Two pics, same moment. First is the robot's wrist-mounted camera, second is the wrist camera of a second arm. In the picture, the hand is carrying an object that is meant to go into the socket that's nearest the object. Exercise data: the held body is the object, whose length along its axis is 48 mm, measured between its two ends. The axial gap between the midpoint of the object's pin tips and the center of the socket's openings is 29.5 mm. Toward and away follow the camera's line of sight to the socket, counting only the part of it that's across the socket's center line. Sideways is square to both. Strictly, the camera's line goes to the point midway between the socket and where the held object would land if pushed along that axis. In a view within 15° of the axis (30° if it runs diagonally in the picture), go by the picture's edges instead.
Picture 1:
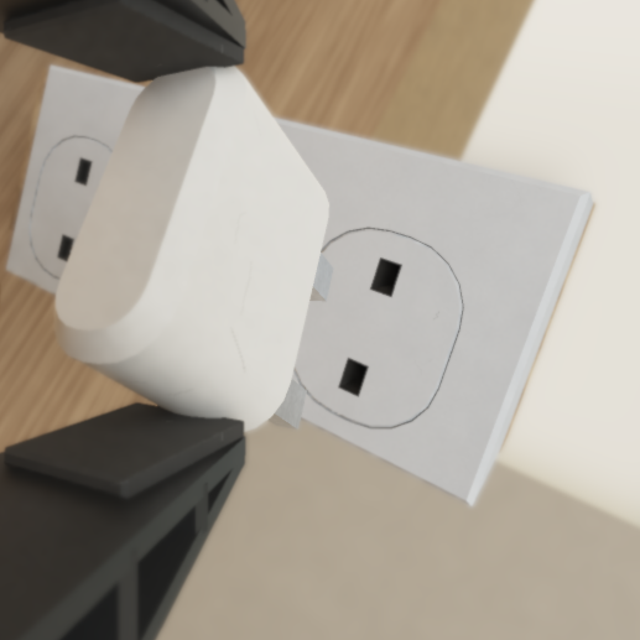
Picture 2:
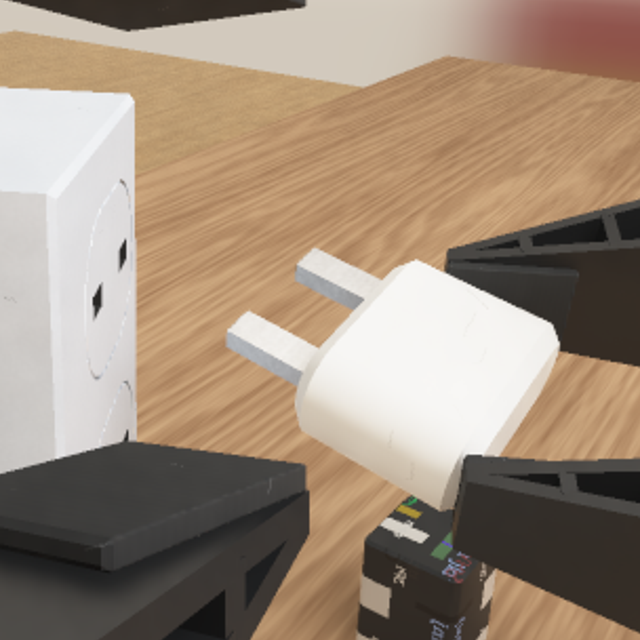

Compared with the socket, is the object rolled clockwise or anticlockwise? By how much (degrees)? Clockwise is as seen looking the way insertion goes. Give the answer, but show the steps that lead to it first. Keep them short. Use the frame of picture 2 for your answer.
Across its leading end, its midline runs from (224, 337) to (311, 254)
Matched to the socket, that would run from (228, 317) to (307, 273)
So it's rolled about 18° anticlockwise
=> 18° anticlockwise

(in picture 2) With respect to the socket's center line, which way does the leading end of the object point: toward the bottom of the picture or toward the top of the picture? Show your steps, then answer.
Leading end at (270, 294)
30 mm back along its center line: (416, 370)
If it were straight, that would be at (437, 305)
The difference has a component of 64.6 px toward the bottom of the picture
At about 5.74 px/mm, that's 64.6 / 5.74 = 11.3 mm
Its rear end leans asin(11.3 / 30) = 22° that way, so its leading end points toward the top of the picture
=> up

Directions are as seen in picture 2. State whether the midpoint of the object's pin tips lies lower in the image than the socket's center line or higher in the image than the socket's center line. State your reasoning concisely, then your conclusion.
Leading end at (270, 294), socket at (110, 277)
Gap along the axis ≈ 29.5 mm
Pushed straight in, it lands at (110, 283)
Its miss has a component of 6.4 px toward the bottom of the picture
Scale that way ≈ 5.42 px/mm
Offset = 6.4 / 5.42 = 1.2 mm
=> lower

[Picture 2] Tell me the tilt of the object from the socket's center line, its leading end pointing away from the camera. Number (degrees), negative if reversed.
21

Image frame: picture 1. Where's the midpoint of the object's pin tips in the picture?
(307, 344)

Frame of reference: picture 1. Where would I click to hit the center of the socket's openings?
(369, 327)

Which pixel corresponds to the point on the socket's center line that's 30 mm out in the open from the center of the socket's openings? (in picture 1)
(312, 348)

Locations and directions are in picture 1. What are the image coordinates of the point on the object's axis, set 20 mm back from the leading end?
(251, 292)

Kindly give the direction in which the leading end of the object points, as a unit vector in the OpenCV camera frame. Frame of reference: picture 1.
[0.53, 0.49, 0.69]

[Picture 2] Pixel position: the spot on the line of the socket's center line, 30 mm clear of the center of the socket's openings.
(273, 287)

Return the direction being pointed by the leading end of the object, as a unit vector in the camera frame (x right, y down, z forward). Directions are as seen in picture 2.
[-0.81, -0.41, 0.42]

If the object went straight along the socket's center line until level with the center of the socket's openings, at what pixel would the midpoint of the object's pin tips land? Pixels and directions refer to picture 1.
(363, 325)
